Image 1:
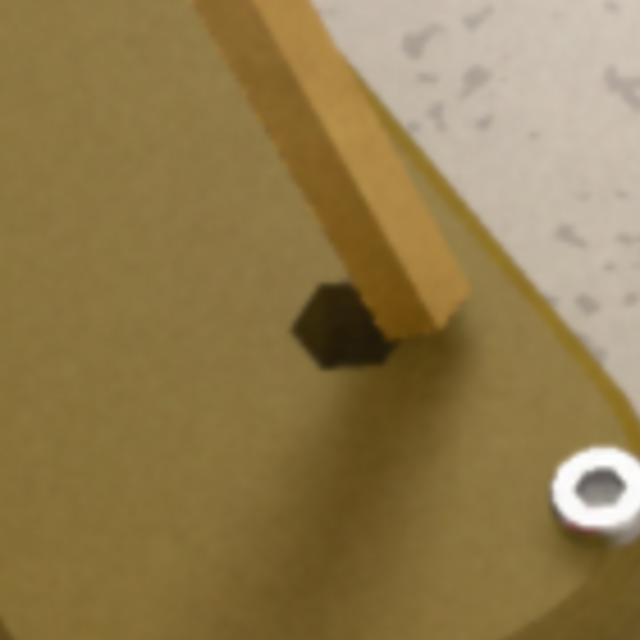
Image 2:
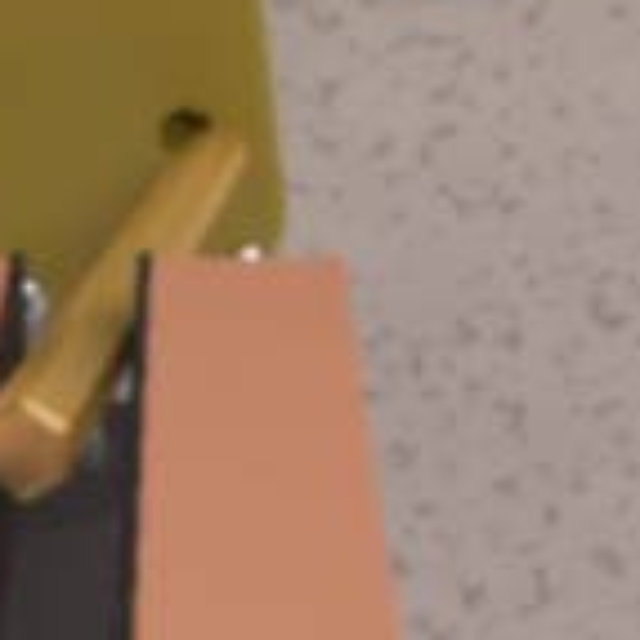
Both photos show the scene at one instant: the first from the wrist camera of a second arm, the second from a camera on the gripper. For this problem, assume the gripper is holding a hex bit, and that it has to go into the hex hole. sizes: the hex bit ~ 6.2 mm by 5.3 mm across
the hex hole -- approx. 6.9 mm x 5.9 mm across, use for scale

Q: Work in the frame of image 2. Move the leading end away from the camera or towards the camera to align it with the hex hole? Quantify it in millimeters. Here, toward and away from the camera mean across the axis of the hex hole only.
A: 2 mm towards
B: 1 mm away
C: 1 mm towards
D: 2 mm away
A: A
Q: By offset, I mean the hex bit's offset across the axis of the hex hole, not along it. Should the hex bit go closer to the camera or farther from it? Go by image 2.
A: Closer
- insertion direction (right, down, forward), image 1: [0.00, 0.59, 0.81]
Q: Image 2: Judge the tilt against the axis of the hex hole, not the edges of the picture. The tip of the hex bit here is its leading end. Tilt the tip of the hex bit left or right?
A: Left
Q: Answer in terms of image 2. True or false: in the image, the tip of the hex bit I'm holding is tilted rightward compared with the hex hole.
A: True
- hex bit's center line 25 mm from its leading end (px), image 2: (180, 208)
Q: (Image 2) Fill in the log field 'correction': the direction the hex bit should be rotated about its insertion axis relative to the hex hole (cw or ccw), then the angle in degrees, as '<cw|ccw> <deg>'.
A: ccw 8
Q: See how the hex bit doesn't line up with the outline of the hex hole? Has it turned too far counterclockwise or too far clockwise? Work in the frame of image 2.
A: clockwise
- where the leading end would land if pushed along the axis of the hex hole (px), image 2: (219, 143)
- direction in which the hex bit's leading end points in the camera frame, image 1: [0.32, 0.70, 0.64]
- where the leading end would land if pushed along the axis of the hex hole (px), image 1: (425, 317)
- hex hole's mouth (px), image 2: (185, 132)
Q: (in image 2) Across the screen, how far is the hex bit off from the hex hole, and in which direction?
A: 4 mm to the right
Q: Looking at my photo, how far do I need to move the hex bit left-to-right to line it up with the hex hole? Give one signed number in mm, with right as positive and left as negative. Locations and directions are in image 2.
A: -4 mm
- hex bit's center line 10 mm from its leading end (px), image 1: (349, 175)
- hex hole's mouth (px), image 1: (351, 324)
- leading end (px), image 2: (220, 148)
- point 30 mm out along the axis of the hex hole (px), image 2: (192, 304)
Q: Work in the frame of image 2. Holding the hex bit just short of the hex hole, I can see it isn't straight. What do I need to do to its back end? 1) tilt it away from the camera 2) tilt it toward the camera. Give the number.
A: 1
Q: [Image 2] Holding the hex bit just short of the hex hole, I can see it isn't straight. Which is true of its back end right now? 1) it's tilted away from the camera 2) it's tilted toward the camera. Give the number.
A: 2
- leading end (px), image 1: (424, 306)
